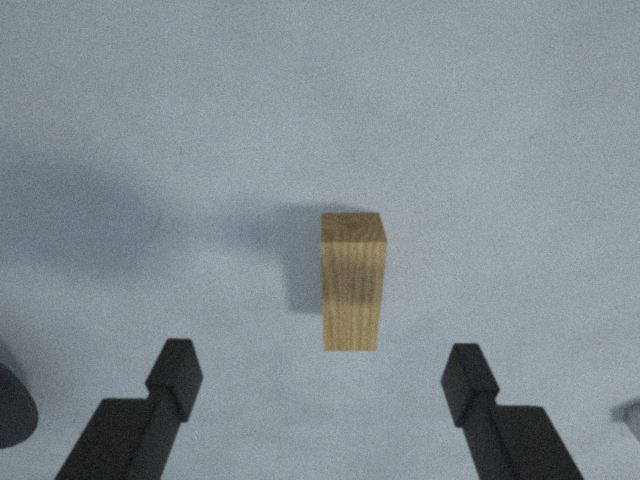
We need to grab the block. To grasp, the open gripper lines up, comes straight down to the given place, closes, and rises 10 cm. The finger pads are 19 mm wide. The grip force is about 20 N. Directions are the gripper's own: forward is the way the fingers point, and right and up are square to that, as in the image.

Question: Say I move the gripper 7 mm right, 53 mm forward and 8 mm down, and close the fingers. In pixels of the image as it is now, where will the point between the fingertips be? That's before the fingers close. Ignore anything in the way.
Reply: (337, 280)

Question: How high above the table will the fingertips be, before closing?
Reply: 6 mm

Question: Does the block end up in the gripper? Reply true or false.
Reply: true
